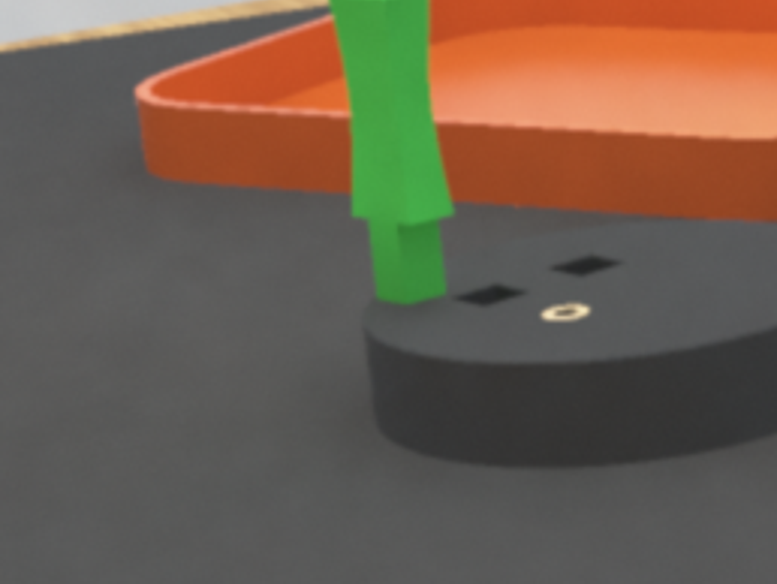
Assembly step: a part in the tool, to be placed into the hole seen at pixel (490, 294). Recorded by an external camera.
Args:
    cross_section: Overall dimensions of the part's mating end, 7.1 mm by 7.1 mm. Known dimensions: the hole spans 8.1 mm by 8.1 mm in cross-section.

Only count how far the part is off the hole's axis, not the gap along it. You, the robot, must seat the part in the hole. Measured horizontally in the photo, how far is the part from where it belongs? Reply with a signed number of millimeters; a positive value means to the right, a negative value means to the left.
-11.2 mm
